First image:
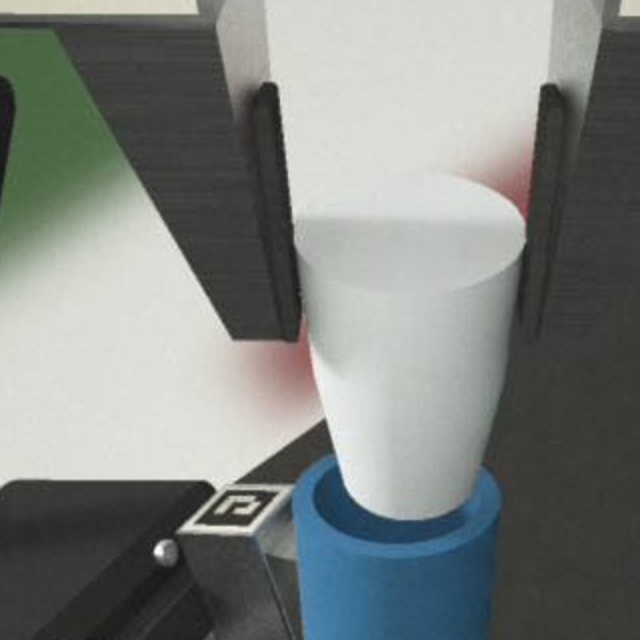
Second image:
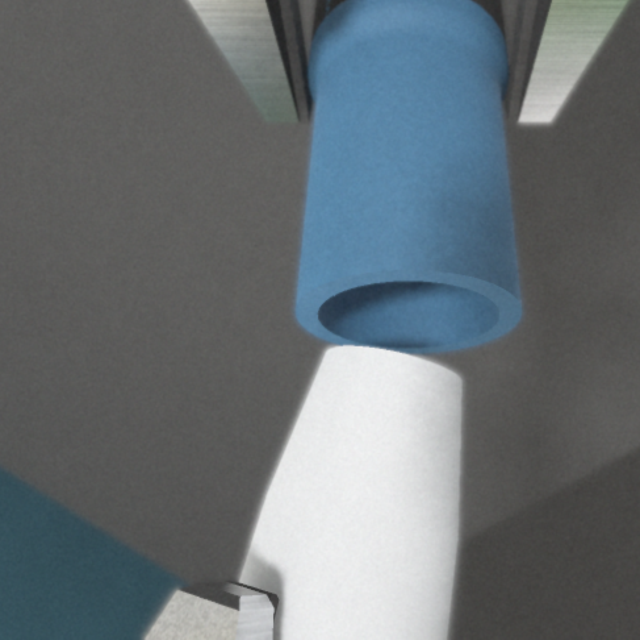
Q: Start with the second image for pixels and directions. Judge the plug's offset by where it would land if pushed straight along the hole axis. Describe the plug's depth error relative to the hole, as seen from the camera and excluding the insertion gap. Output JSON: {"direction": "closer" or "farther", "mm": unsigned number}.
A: {"direction": "farther", "mm": 2.6}
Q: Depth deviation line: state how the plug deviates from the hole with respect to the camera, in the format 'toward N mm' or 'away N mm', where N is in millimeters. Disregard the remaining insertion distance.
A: away 2.6 mm
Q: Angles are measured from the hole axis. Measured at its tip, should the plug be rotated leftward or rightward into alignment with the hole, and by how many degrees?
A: Leftward, 11°
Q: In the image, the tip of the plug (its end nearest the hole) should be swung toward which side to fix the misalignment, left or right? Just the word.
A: left
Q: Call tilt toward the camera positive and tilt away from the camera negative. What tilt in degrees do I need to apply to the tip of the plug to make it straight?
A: -4°
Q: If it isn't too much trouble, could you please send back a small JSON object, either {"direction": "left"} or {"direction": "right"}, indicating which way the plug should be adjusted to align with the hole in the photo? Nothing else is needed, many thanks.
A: {"direction": "right"}
